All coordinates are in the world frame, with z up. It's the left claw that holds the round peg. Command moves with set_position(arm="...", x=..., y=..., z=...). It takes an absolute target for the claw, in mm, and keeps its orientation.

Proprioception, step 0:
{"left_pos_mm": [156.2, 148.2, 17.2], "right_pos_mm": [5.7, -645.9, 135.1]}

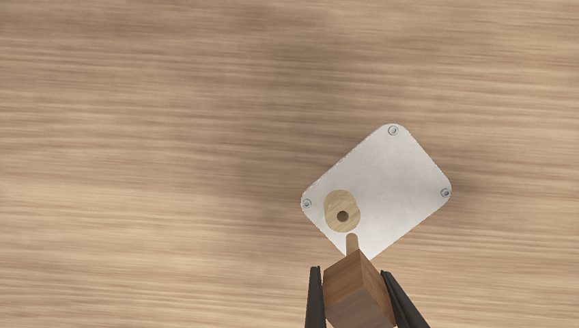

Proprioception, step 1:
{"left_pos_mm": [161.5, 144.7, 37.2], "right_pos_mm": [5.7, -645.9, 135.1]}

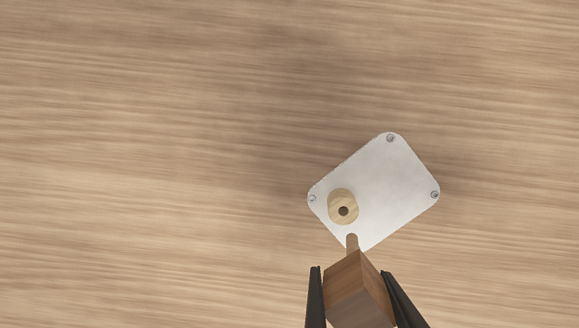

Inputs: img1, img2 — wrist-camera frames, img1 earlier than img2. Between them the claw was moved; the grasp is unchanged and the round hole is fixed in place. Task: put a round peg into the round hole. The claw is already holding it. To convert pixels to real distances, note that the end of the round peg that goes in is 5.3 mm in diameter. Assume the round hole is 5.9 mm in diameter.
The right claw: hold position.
set_position(arm="right", x=5.7, y=-645.9, z=135.1)
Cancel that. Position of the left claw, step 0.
[156.2, 148.2, 17.2]
